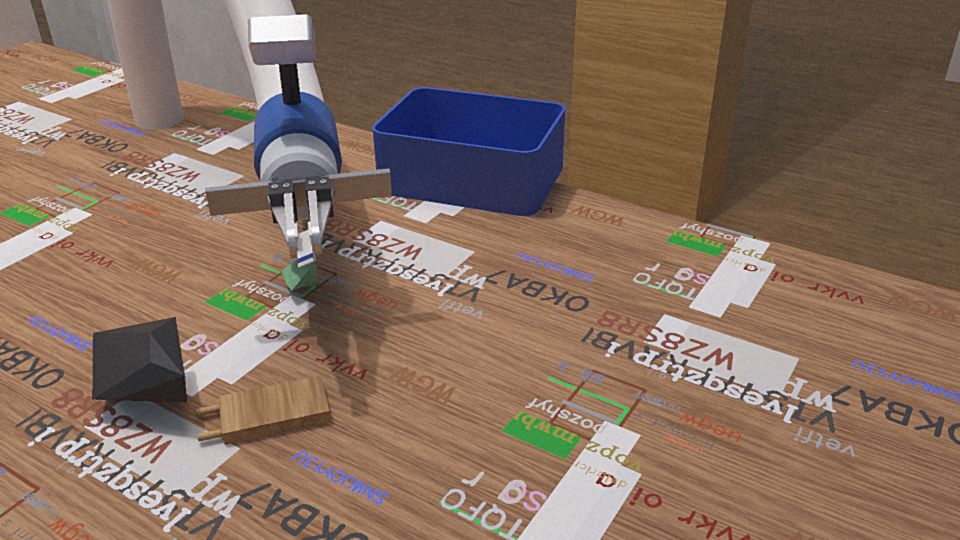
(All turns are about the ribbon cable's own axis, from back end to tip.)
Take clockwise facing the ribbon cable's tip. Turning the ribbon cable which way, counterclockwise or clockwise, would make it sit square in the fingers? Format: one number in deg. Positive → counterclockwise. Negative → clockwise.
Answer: -18
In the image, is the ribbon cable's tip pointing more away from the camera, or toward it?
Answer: Toward
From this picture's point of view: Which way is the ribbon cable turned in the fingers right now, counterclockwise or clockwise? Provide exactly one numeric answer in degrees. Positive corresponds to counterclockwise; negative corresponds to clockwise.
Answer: 18
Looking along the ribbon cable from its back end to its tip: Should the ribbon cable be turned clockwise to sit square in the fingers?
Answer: No
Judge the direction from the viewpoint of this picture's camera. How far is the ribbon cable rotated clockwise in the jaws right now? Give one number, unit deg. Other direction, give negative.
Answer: -18
